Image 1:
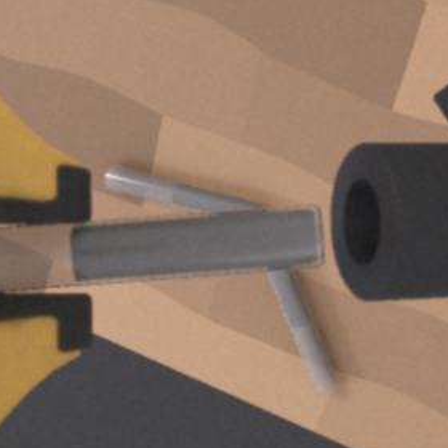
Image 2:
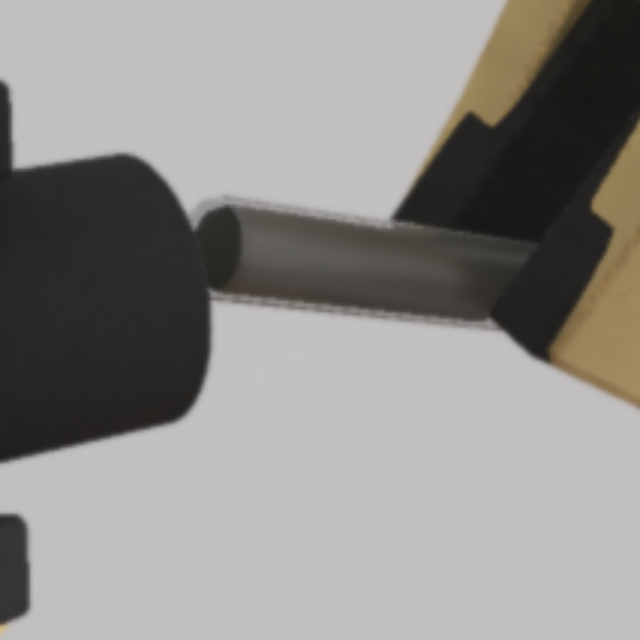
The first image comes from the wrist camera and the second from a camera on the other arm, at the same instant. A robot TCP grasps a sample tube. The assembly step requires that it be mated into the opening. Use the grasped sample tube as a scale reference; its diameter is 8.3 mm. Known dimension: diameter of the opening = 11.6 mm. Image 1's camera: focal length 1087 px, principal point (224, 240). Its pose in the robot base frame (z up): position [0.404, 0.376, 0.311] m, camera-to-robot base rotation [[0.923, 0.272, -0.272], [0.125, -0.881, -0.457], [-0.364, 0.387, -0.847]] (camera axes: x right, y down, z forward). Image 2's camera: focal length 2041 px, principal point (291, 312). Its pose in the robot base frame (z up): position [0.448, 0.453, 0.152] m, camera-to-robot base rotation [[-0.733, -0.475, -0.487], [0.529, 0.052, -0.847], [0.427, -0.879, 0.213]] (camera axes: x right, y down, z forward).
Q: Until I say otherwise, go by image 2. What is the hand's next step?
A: Tilt the sample tube's back end 13° up in the image and 13° closer to the camera, pivoting on its leading end. Shift the sample tube 0.2 cm down in the image. Then guide it straight in.
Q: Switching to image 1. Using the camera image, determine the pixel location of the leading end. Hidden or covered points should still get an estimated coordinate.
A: (321, 235)
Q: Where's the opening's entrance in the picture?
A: (361, 222)
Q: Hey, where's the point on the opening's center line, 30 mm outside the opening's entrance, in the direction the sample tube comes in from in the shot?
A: (139, 227)
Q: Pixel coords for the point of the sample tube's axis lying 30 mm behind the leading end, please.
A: (88, 252)
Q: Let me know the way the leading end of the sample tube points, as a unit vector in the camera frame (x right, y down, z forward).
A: [1.00, -0.07, -0.01]
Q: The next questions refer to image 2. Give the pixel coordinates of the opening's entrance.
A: (144, 289)
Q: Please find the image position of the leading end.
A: (209, 246)
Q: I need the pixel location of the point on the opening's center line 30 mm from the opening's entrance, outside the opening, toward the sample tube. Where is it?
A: (458, 228)
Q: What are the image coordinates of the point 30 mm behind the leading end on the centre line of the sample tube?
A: (465, 280)
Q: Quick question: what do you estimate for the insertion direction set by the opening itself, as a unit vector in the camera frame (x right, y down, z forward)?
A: [-0.84, 0.17, -0.51]
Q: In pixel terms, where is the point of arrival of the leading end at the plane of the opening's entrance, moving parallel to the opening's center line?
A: (137, 260)
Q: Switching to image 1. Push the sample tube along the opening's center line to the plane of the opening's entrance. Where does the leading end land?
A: (367, 234)
